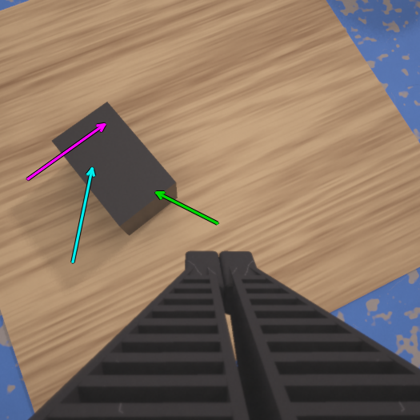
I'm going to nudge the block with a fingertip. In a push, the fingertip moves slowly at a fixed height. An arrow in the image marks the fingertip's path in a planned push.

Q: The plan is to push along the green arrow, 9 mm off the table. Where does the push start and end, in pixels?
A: From (217, 223) to (156, 192)

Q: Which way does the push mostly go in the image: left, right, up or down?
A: left

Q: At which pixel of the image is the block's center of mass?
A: (118, 171)

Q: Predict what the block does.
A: It slides along with almost no turn.
